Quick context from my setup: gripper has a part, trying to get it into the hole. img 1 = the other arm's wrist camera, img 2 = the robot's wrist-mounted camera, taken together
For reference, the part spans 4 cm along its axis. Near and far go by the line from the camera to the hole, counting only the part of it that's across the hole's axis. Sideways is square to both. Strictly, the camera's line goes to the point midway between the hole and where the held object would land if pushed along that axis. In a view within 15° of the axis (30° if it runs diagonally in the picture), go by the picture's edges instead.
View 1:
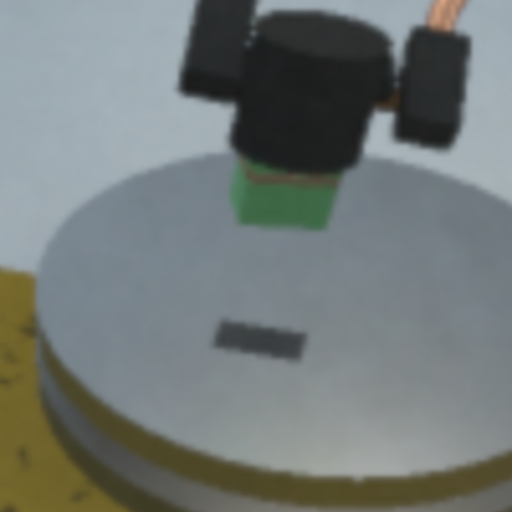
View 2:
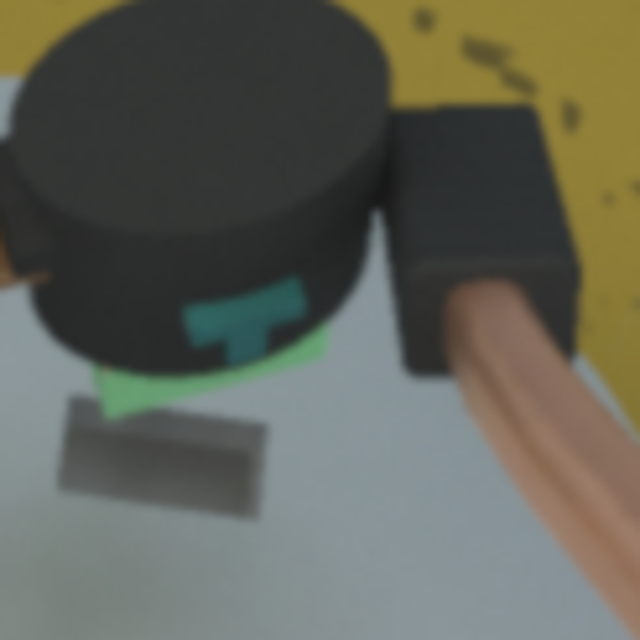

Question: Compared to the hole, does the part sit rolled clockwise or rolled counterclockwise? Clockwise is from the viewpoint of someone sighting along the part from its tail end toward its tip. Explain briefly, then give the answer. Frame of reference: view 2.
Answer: Across its tip, its midline runs from (95, 368) to (302, 311)
Matched to the hole, that would run from (91, 330) to (307, 349)
So it's rolled about 23° counterclockwise
Answer: counterclockwise
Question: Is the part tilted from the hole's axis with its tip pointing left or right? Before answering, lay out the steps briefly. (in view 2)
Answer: Tip at (199, 340)
30 mm back along its center line: (201, 169)
If it were straight, that would be at (269, 175)
The difference has a component of 65.4 px left
At about 14.61 px/mm, that's 65.4 / 14.61 = 4.5 mm
Its tail end leans asin(4.5 / 30) = 9° that way, so its tip points right
Answer: right
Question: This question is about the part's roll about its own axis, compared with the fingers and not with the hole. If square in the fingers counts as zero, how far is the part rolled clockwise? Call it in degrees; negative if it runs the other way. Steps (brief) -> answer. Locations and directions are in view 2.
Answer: Across its tip, its midline runs from (95, 368) to (302, 311)
Square in the fingers, that would run from (90, 341) to (307, 338)
So it's rolled about 17° counterclockwise
Answer: -17
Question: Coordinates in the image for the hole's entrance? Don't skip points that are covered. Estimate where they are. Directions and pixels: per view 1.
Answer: (259, 340)
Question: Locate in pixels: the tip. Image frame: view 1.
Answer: (276, 214)
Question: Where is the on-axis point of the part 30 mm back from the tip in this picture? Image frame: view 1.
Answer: (312, 79)
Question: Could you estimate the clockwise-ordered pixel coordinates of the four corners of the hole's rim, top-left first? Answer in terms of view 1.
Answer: (220, 319), (307, 333), (300, 362), (210, 347)
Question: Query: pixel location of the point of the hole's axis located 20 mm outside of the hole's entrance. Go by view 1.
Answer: (265, 258)
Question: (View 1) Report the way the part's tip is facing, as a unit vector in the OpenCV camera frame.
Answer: [-0.16, 0.84, 0.51]
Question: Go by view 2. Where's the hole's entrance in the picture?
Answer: (163, 457)
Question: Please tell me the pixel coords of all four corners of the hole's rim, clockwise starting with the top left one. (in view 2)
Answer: (69, 393), (268, 423), (259, 520), (55, 490)
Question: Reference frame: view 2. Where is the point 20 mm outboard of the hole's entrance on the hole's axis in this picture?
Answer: (199, 376)
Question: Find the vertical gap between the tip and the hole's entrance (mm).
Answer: 29.7 mm
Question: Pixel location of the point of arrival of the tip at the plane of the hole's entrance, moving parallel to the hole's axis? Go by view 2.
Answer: (145, 464)
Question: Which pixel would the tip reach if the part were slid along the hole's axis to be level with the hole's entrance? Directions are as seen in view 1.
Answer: (267, 338)
